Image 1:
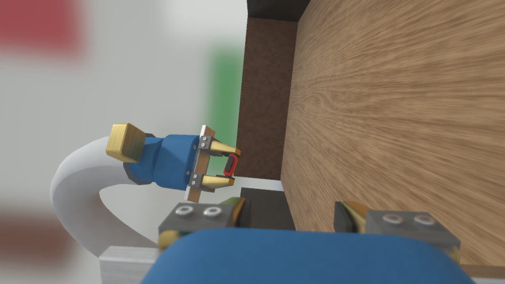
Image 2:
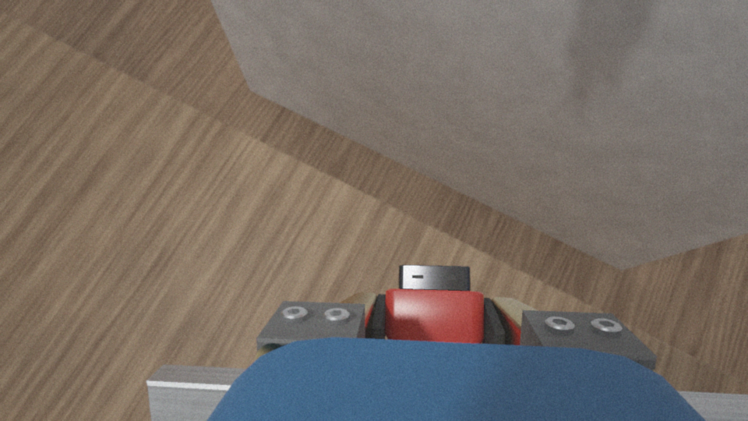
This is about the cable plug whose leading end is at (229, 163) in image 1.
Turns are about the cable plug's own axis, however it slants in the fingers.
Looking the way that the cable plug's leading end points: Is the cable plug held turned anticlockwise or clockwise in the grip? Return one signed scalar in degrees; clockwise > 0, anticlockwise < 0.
-7
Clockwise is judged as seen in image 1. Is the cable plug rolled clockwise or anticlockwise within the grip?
clockwise
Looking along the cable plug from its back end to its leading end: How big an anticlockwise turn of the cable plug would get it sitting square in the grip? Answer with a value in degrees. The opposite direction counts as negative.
-7
